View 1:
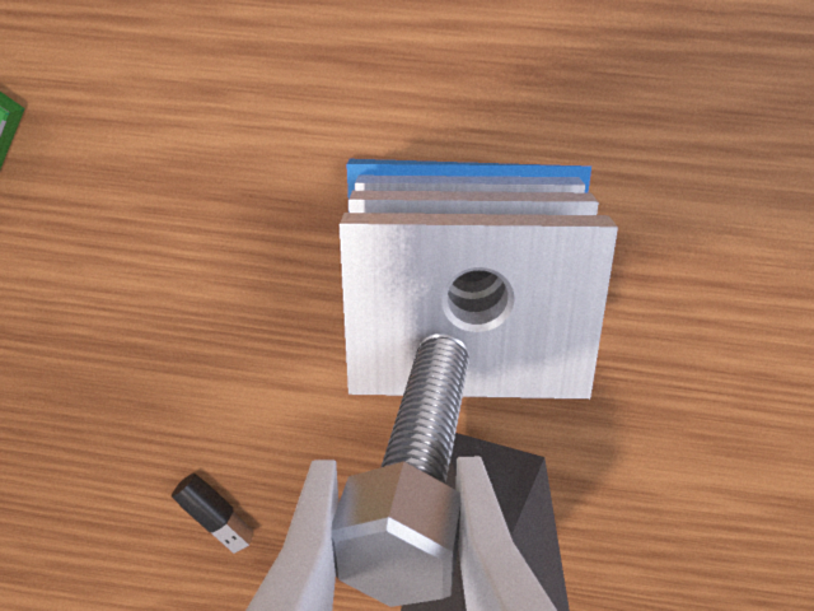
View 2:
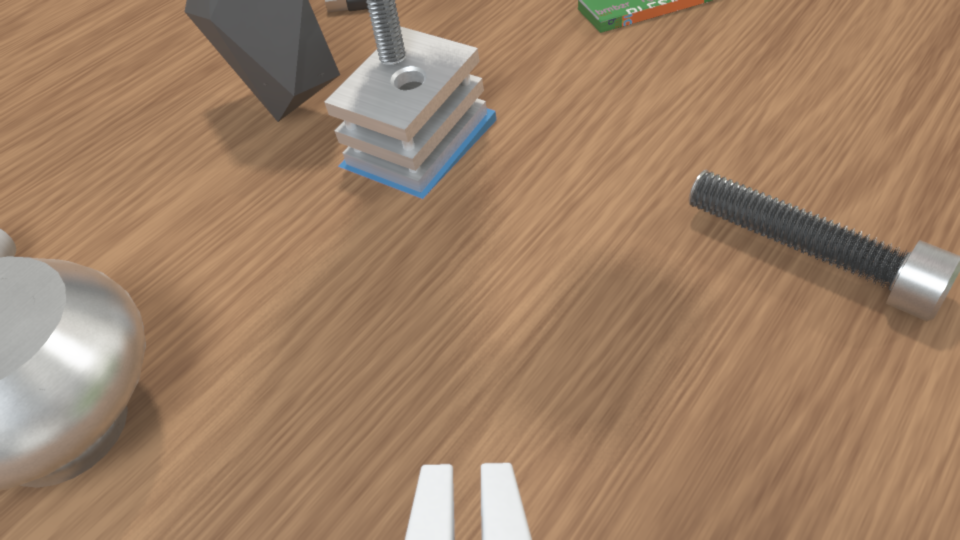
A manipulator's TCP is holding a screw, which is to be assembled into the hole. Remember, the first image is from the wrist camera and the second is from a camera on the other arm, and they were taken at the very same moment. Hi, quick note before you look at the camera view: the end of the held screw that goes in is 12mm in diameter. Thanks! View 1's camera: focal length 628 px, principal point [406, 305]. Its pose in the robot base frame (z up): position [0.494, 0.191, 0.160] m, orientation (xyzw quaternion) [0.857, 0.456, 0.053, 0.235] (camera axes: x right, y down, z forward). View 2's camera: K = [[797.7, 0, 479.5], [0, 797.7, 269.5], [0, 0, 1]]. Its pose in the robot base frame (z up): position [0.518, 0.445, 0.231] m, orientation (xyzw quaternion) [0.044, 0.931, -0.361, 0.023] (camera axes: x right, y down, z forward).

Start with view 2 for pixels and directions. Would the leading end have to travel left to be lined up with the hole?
No
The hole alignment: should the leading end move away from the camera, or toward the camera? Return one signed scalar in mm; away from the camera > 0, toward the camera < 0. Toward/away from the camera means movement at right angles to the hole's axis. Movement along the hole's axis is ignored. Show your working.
View 2: leading end at [393, 58], hole at [408, 78]
View 1: leading end at [443, 354], hole at [478, 300]
Let g be the gap along the axis, d the offset away from view 2's camera, and s the offset to the right in view 2
s ≈ -4.4 mm
In view 2 it looks 9.4 mm out along the axis: 0.79 g + 0.61 d = 9.4
In view 1 it looks -9.3 mm across the axis (right is positive): -0.84 d - 0.55 s = -9.3
Solving: g = 1.1 mm, d = 14.0 mm
=> -14.0
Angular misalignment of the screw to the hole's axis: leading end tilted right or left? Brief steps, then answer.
Leading end at [393, 58]
20 mm back along its center line: [383, 14]
If it were straight, that would be at [382, 19]
The difference has a component of 1.9 px right
At about 2.42 px/mm, that's 1.9 / 2.42 = 0.8 mm
Its tail end leans asin(0.8 / 20) = 2° that way, so its leading end points left
=> Left
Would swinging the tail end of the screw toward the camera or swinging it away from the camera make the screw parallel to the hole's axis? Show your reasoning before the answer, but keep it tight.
If it were straight, the screw would be seen about 54° from end-on
It's seen about 65° from end-on
Its tail end leans 65 - 54 = 11° away from the camera, so its leading end points toward the camera
=> Toward
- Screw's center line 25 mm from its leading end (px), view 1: [423, 434]
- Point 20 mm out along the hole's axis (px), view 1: [485, 349]
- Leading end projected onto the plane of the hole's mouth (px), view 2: [393, 61]
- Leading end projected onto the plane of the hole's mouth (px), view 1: [443, 351]
